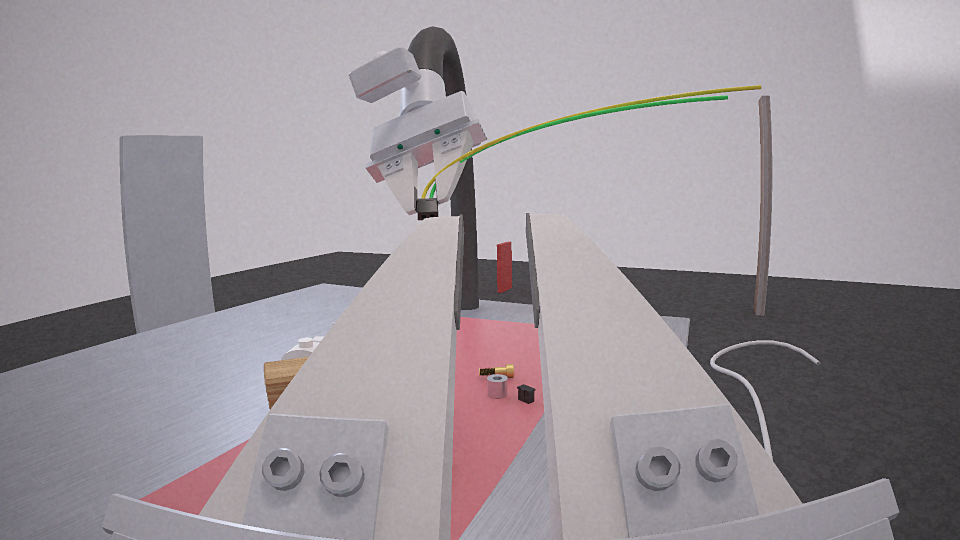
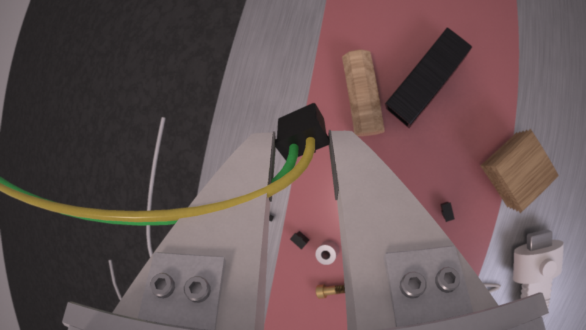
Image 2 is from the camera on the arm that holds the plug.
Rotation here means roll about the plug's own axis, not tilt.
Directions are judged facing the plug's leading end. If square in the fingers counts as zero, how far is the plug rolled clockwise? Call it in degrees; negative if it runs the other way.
+26
